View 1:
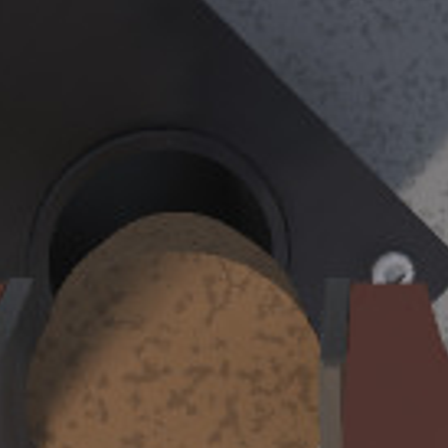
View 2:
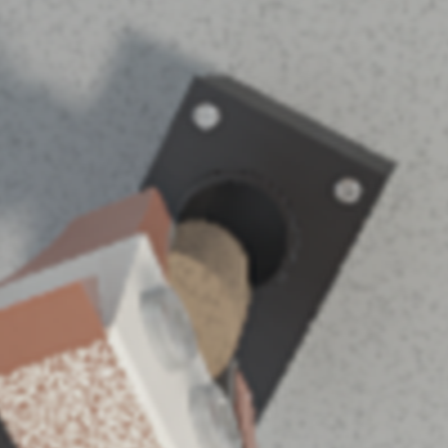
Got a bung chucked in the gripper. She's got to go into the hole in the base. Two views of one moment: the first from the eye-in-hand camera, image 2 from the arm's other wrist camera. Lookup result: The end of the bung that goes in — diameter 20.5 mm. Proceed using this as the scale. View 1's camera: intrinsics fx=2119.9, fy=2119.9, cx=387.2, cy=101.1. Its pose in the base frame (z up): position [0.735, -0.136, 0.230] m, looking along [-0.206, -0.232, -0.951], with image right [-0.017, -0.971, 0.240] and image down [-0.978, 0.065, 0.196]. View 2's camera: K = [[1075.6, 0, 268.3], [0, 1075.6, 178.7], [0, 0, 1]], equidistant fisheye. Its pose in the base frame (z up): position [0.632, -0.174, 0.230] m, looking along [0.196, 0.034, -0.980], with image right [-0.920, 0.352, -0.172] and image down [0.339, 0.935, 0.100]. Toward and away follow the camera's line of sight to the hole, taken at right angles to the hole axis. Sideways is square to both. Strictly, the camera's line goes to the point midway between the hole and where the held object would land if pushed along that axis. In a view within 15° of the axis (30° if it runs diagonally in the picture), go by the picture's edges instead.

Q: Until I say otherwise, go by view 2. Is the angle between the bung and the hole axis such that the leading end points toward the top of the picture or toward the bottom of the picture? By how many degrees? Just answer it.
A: up, 8.0°
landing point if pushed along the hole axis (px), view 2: [225, 248]
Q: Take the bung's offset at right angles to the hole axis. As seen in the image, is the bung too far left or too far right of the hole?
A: Too far left
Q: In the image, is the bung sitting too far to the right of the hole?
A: No
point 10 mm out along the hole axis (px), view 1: [177, 289]
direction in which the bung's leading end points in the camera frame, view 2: [0.15, -0.24, 0.96]
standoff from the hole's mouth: 20 mm
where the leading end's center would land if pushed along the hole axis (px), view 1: [144, 242]
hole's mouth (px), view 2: [230, 237]
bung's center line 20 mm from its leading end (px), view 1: [178, 379]
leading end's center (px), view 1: [176, 306]
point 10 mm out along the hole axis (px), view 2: [218, 246]
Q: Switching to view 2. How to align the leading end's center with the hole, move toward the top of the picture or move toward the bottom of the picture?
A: up
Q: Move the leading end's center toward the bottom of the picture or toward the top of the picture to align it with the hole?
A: up
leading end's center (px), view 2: [198, 269]
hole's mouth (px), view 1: [162, 259]
